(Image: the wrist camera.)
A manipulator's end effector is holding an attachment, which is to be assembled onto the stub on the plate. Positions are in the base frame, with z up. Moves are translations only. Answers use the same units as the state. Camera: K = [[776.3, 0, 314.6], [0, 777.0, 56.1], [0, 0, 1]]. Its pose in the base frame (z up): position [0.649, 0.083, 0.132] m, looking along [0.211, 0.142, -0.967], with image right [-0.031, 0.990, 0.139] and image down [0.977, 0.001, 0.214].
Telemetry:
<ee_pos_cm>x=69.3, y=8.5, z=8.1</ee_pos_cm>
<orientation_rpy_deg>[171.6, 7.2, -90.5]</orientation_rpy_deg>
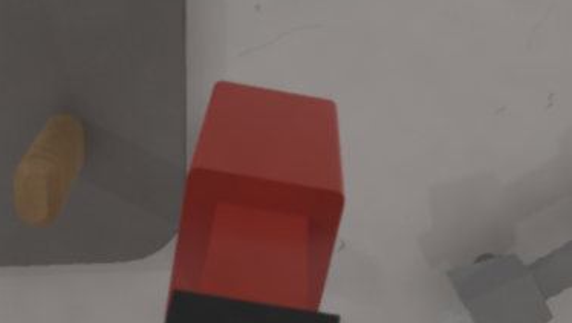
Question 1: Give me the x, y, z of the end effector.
x=69.3, y=8.5, z=8.1
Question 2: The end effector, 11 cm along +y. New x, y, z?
x=69.3, y=19.5, z=8.1
